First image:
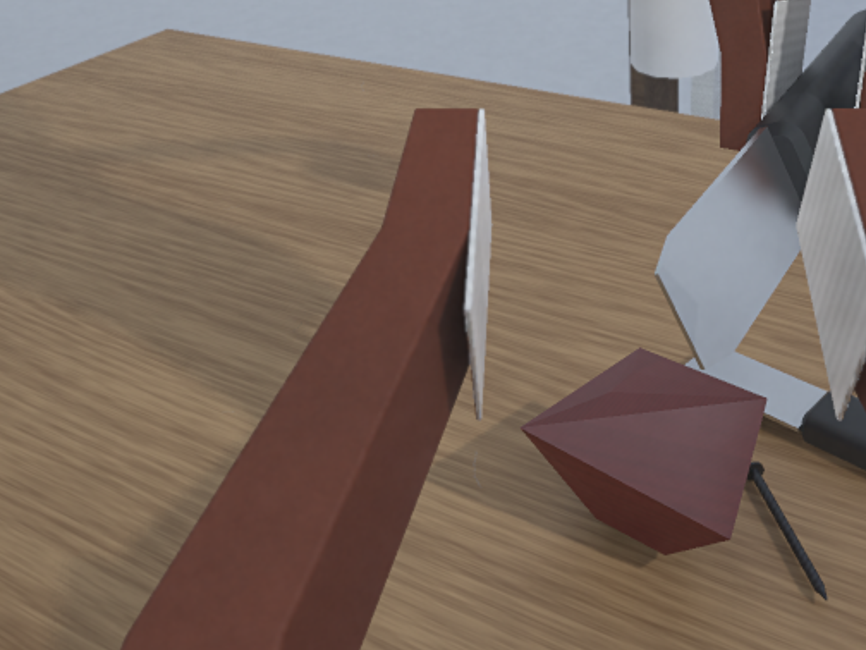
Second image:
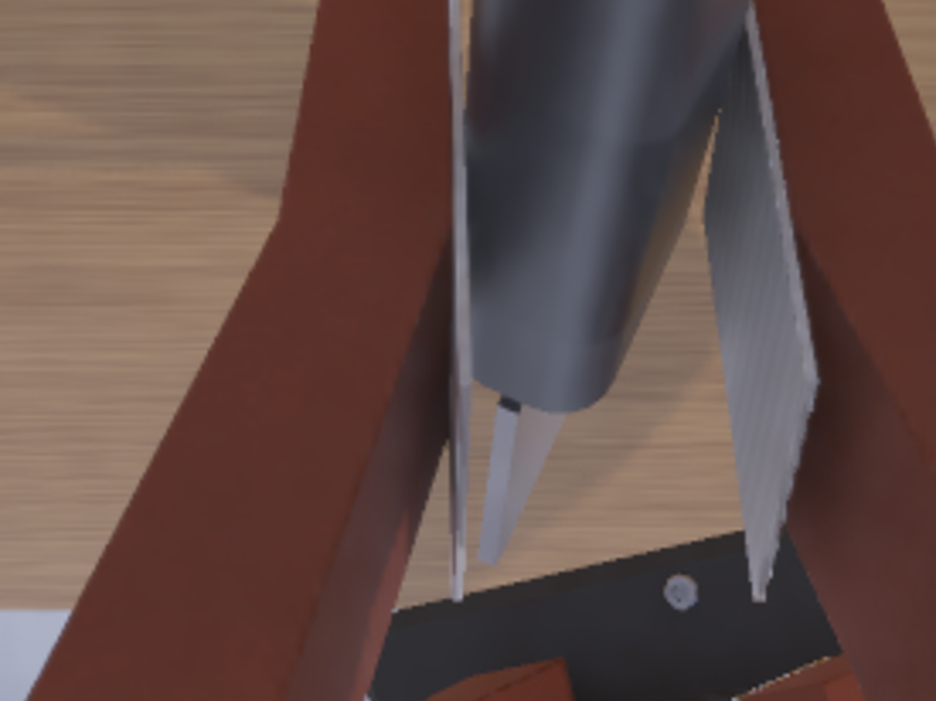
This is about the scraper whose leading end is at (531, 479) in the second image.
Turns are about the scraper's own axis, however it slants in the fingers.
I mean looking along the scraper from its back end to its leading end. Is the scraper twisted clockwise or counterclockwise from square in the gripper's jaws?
clockwise
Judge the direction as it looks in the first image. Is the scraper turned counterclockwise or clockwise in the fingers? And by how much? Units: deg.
counterclockwise, 25°
